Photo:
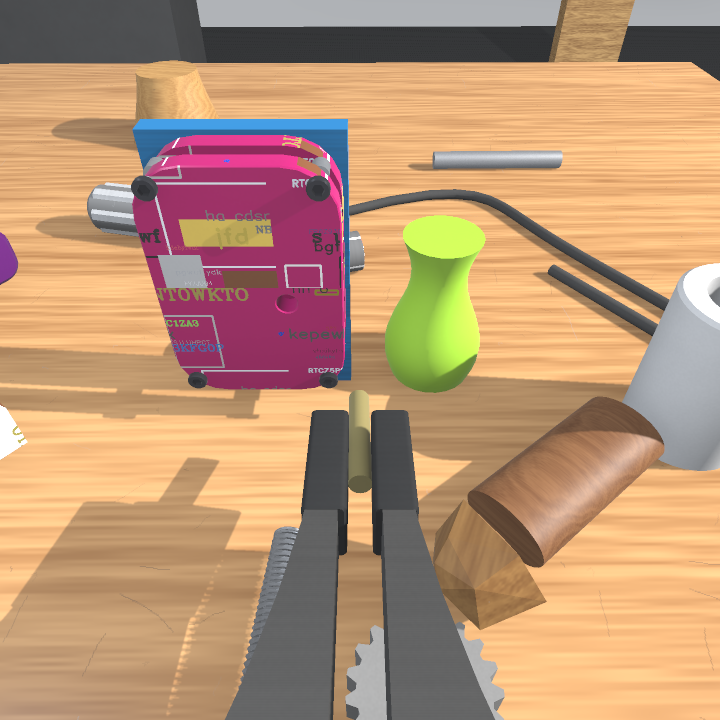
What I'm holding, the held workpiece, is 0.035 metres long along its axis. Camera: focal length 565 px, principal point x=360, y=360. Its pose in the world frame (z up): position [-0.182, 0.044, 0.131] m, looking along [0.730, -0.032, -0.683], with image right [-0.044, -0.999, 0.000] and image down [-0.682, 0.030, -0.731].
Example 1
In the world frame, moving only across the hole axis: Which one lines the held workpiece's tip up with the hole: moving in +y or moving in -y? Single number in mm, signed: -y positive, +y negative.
-21.1
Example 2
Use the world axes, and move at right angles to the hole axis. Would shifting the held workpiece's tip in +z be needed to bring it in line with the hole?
yes
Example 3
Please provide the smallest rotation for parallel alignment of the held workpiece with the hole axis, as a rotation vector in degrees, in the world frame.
[-1, -12, -1]
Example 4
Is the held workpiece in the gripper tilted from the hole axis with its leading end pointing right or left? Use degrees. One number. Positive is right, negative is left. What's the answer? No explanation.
1
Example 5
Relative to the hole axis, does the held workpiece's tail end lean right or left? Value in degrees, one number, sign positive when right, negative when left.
-1
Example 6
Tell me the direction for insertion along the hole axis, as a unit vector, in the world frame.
[1.00, -0.04, 0.00]
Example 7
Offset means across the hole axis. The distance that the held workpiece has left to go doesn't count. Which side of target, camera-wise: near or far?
Far.
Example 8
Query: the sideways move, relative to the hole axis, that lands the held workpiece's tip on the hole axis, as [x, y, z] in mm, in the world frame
[0.9, 21.1, 18.3]
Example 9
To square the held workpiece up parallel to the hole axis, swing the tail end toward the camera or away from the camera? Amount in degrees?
away, 12°
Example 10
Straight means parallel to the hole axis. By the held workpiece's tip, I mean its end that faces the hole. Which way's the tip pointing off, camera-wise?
Away from the camera.
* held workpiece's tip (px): x=359, y=397
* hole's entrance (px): x=287, y=304
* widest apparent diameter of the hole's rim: 22 px
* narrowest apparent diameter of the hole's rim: 17 px
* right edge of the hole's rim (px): x=297, y=304
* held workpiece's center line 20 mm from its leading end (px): x=359, y=442
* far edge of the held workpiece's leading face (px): x=358, y=405
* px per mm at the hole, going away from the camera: 2.7
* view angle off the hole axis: 38°
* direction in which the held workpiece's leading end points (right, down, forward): [-0.01, -0.52, 0.85]
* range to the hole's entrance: 16.8 cm
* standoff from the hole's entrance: 20.5 mm
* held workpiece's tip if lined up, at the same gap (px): x=279, y=350
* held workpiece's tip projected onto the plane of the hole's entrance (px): x=359, y=350
